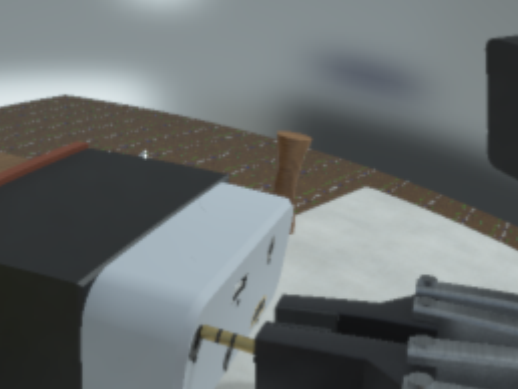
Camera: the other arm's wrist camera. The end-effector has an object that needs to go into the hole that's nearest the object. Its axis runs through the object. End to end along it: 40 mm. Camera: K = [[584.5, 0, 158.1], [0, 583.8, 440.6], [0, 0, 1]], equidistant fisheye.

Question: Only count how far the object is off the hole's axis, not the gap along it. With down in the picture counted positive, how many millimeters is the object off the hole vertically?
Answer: -3.0 mm
